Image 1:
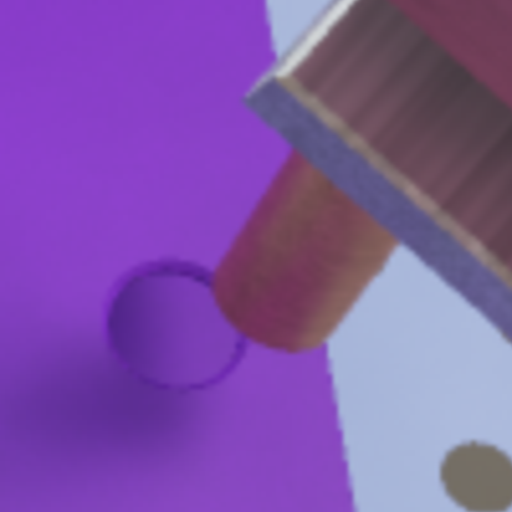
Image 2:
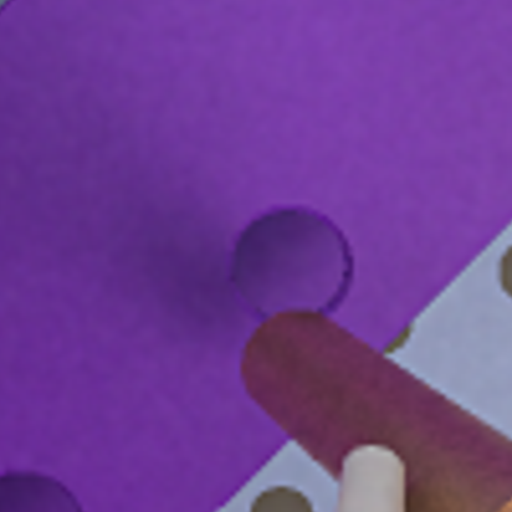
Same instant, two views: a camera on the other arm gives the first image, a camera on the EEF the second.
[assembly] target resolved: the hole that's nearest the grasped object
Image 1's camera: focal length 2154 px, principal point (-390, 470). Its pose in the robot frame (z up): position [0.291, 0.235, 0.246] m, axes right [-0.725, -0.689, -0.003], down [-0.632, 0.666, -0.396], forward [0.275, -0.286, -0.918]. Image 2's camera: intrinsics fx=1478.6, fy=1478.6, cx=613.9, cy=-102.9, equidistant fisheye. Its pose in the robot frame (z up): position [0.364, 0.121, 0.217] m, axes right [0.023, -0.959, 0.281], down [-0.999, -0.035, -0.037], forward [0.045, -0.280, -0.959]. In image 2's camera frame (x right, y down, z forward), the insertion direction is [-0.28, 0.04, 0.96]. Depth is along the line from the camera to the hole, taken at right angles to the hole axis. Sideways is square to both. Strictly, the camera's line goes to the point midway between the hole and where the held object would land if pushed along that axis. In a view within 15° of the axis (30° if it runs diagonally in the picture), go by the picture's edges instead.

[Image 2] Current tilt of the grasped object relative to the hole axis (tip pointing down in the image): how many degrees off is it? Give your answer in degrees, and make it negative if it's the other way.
0

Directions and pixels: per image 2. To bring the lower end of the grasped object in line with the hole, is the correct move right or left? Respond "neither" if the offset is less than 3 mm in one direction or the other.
neither

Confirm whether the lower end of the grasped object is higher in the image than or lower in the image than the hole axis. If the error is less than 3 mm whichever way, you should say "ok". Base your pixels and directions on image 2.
Lower

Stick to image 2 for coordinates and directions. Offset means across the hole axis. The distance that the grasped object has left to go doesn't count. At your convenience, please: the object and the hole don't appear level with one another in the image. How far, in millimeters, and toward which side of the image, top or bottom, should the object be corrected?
Toward the top, 8.4 mm

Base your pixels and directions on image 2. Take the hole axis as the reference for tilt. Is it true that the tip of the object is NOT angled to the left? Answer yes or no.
no

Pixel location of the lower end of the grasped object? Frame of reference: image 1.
(275, 299)

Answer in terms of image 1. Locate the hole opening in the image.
(175, 324)

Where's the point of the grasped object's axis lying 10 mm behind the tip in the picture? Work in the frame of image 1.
(315, 239)

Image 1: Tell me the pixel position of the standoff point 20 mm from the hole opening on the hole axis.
(219, 238)

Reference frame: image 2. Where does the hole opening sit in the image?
(289, 267)

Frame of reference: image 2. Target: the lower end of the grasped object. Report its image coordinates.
(296, 364)

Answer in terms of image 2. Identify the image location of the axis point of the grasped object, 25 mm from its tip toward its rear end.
(371, 425)

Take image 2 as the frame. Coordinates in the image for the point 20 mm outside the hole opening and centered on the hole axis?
(300, 302)

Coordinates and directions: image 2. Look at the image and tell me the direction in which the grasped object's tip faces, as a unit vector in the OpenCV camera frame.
[-0.51, 0.02, 0.86]

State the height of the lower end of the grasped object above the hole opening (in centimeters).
1.75

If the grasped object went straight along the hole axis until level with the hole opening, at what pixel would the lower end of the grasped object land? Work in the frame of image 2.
(286, 329)

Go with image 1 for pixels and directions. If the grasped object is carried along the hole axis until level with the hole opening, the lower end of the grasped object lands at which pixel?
(231, 371)

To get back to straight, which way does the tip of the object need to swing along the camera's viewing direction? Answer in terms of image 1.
Away from the camera

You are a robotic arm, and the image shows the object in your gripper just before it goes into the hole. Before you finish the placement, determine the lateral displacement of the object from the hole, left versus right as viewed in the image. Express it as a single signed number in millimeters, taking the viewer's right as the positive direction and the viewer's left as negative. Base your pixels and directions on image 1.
+8.1 mm

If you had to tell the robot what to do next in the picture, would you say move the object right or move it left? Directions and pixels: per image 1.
I'd say move it left.
